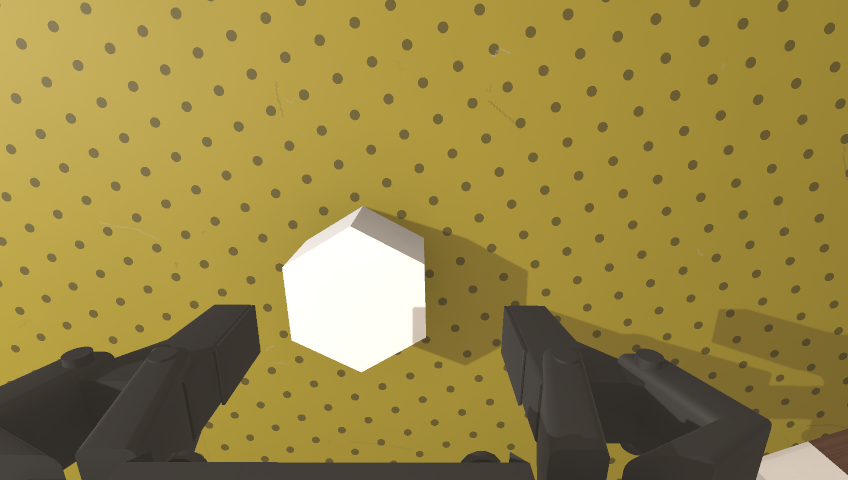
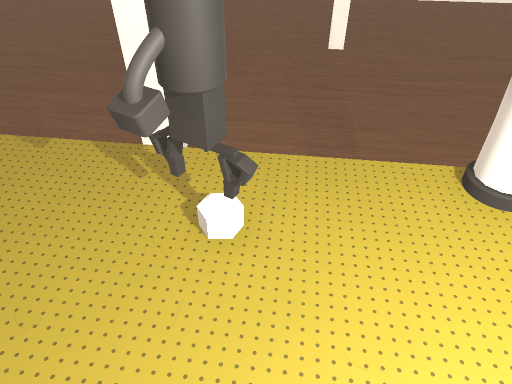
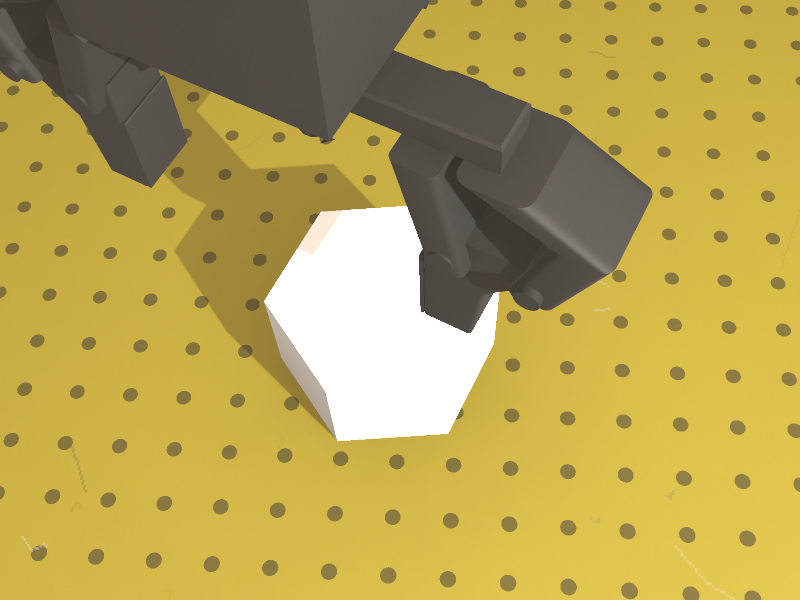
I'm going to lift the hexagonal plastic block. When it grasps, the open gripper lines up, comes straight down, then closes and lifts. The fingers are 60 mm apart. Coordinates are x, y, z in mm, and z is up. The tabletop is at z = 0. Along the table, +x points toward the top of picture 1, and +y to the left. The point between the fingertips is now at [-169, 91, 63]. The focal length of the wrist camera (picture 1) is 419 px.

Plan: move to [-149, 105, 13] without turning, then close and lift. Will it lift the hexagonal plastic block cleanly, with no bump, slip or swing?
No

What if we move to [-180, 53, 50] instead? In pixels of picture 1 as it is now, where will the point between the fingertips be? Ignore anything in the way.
[522, 340]

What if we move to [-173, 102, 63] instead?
[337, 341]

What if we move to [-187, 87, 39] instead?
[404, 342]
